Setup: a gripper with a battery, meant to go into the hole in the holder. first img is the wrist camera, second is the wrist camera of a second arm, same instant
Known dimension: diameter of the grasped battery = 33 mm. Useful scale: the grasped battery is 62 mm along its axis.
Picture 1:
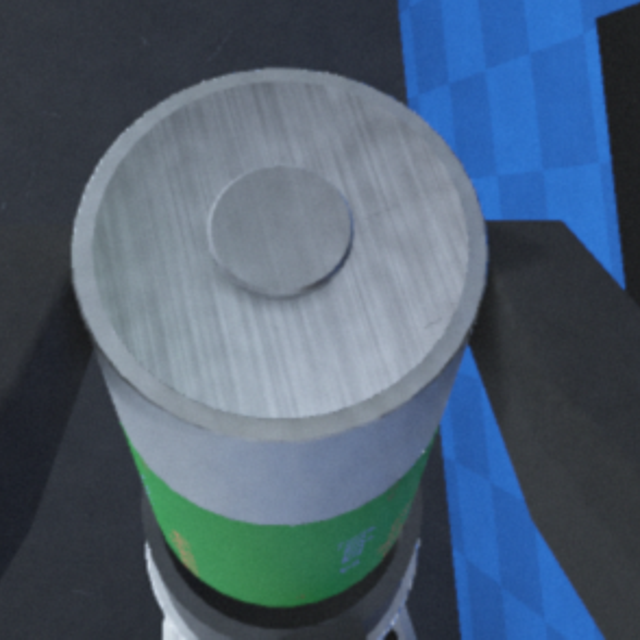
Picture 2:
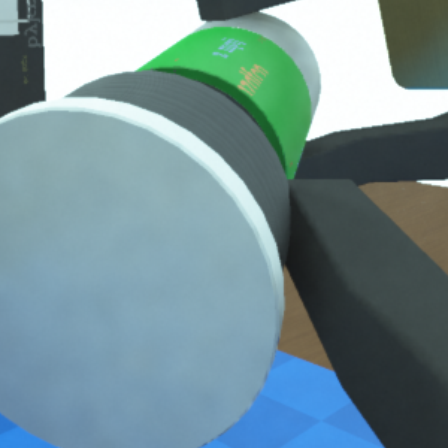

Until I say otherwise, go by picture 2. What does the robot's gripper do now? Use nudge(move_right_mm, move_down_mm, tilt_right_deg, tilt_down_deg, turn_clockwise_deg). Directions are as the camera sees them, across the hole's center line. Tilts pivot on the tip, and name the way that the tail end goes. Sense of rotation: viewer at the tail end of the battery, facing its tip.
nudge(-0.1, 0.0, 0, 0, 0)
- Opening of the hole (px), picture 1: (282, 493)
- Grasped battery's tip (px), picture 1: (282, 463)
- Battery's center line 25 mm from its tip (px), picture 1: (281, 392)
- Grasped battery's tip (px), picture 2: (177, 172)
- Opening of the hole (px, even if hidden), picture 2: (150, 206)
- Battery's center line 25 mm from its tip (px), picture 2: (212, 126)
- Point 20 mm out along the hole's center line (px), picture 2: (186, 159)
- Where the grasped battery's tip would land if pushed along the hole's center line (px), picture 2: (151, 206)
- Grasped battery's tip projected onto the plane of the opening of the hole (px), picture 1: (282, 493)
